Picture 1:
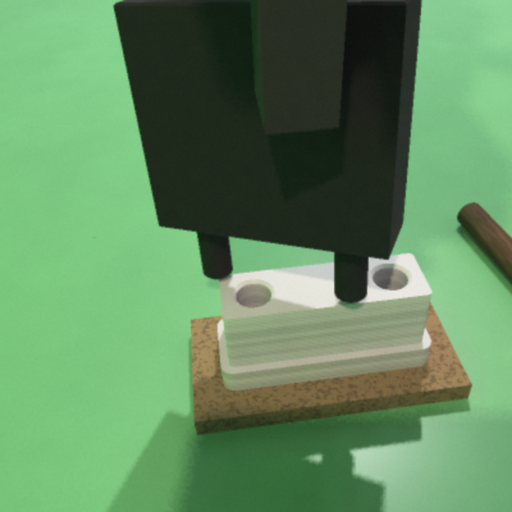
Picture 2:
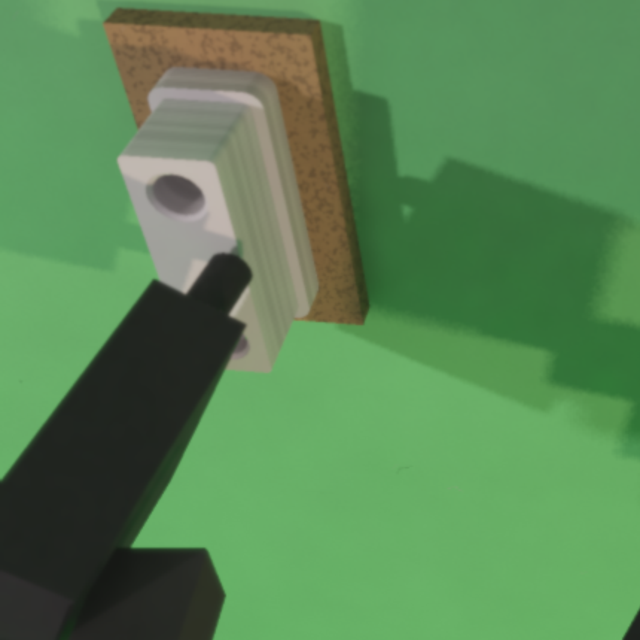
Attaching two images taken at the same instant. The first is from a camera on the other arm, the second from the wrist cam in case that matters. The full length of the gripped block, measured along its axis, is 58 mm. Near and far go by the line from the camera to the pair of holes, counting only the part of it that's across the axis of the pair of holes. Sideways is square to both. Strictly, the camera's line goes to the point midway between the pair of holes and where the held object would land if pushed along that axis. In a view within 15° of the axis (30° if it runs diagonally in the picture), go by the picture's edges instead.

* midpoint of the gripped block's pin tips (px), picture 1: (281, 283)
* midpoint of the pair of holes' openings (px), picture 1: (322, 284)
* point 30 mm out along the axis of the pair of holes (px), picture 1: (325, 166)
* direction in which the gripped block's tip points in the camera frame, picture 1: [0.07, 0.80, 0.59]
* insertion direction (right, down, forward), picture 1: [0.05, 0.74, 0.67]
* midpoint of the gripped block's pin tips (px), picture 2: (208, 321)
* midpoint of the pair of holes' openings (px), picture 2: (201, 274)
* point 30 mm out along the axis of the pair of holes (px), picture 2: (118, 421)
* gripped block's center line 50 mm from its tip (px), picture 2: (25, 597)
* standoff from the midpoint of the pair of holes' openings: 1.7 mm
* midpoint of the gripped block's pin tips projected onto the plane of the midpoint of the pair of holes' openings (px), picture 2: (212, 314)
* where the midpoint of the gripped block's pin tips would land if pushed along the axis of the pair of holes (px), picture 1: (282, 289)

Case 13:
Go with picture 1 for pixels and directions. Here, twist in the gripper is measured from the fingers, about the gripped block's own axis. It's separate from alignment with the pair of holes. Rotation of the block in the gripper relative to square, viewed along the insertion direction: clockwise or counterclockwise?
Clockwise

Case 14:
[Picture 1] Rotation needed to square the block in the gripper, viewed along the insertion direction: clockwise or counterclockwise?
Counterclockwise

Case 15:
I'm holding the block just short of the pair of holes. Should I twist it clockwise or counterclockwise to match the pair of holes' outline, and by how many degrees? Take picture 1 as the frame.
Counterclockwise, 28 degrees.

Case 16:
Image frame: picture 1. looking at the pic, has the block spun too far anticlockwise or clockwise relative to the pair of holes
clockwise

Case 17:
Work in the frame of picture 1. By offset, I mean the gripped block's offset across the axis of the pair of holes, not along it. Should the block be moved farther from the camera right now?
Yes

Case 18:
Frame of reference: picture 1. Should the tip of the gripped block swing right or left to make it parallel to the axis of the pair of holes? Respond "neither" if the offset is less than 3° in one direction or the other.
neither

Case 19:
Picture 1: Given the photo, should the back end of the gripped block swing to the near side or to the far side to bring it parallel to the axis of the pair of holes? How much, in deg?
near side, 6°
